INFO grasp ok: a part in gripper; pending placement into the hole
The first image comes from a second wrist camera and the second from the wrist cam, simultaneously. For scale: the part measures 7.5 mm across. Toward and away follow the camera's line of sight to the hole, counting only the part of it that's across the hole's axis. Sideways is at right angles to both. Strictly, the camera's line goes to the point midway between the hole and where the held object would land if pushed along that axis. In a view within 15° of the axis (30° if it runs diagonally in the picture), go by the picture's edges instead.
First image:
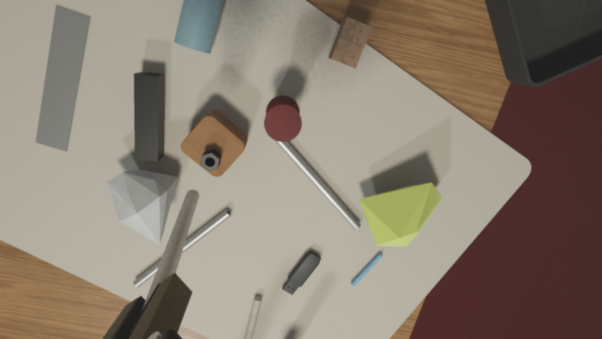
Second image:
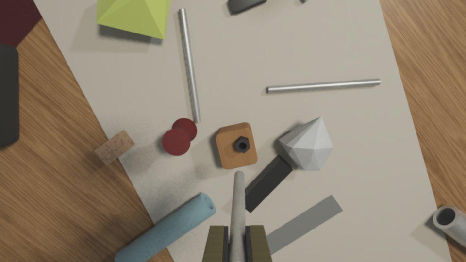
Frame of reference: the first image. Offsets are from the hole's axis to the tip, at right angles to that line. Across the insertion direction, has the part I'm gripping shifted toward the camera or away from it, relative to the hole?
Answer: It has shifted toward the camera.
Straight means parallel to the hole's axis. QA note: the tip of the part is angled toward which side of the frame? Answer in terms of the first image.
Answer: Left
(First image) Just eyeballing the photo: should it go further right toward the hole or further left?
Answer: It should go further left.
